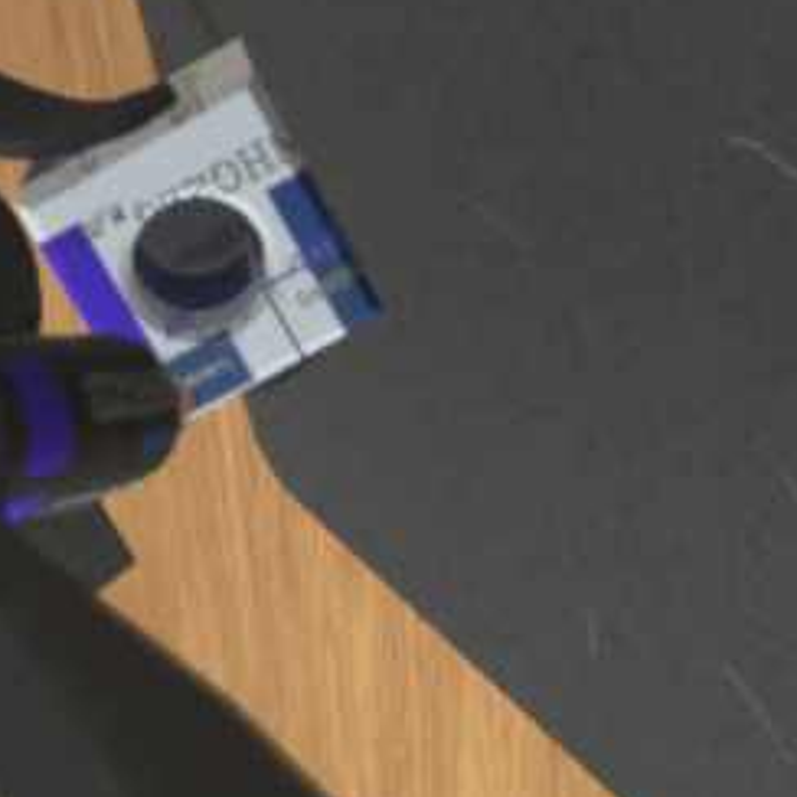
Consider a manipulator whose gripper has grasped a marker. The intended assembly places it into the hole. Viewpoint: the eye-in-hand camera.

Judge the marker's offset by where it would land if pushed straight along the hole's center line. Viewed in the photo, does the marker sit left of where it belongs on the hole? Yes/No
Yes
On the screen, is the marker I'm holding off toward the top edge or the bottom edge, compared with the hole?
bottom
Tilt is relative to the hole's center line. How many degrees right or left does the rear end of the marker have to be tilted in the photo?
17° right.
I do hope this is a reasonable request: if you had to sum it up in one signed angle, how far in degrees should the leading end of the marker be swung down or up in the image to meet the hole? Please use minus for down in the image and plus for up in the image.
+13°
